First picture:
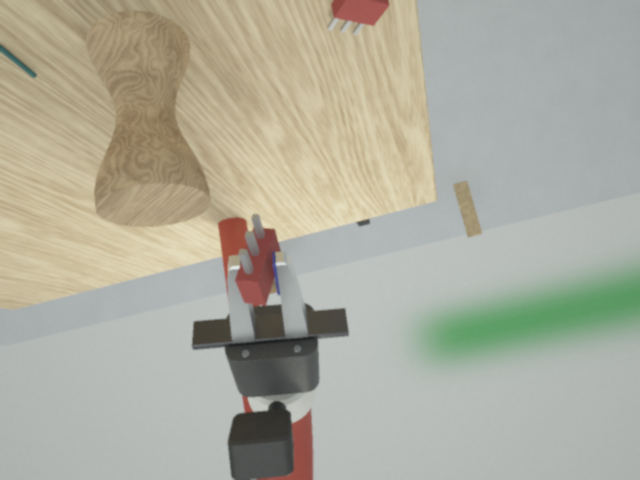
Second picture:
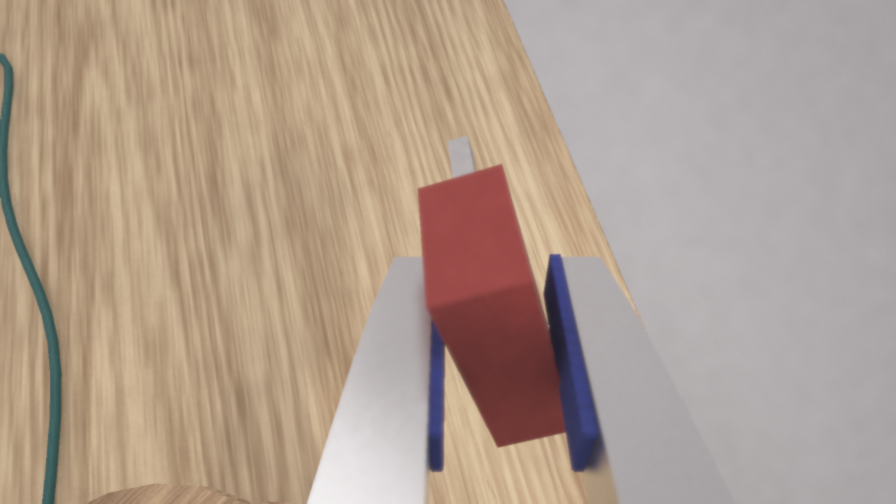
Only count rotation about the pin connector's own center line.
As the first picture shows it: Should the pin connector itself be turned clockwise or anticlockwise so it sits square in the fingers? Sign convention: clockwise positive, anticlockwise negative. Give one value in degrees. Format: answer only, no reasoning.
-17

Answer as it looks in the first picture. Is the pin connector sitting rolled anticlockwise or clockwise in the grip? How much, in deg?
17° clockwise

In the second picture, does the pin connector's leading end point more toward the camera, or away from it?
Away

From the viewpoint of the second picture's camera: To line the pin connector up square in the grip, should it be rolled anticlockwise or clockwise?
Clockwise

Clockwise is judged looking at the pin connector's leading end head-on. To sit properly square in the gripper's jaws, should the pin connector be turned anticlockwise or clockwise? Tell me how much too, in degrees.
17° anticlockwise
